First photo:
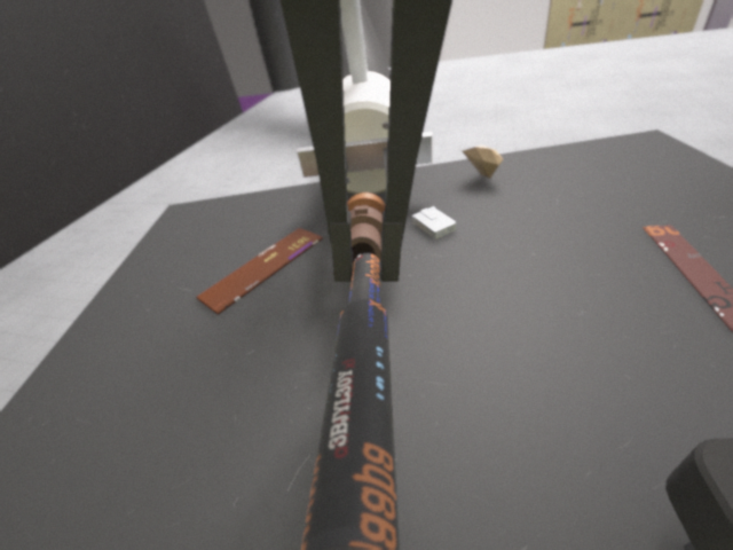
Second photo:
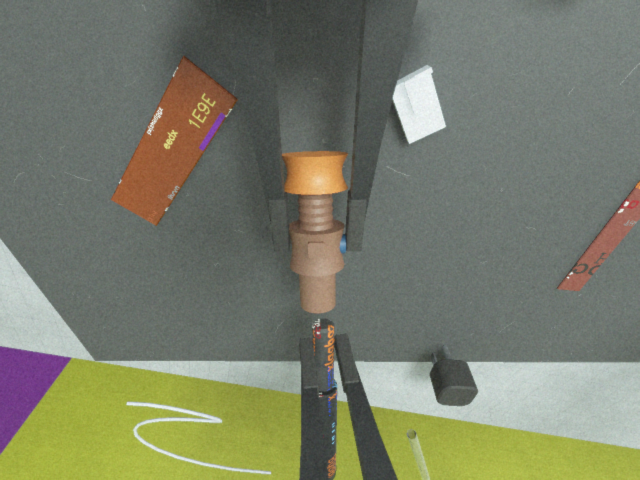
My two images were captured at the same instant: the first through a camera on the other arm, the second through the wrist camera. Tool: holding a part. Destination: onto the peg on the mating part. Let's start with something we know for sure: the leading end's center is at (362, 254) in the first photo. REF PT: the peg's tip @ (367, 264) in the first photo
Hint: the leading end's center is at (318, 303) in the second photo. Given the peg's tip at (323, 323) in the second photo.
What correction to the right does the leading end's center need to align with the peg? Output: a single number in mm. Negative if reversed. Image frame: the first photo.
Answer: 2.5
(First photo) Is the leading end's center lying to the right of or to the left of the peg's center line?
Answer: left
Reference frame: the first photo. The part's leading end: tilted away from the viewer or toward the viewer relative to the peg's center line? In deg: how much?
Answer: 3° toward
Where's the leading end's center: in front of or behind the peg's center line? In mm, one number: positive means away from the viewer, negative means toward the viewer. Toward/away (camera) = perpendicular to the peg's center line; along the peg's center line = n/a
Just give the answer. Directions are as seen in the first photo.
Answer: 0.6
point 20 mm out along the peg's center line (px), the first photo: (368, 247)
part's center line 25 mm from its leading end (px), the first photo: (363, 238)
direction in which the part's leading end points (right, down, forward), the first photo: [-0.02, 0.40, -0.92]
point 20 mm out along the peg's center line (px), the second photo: (323, 290)
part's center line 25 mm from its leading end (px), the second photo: (316, 257)
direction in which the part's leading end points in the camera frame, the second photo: [0.02, 0.94, 0.34]
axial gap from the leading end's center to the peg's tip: 11.9 mm
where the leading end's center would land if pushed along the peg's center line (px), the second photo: (318, 323)
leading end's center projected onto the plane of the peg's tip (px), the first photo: (361, 265)
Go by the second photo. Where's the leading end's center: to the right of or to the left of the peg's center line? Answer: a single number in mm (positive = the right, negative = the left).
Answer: -2.6
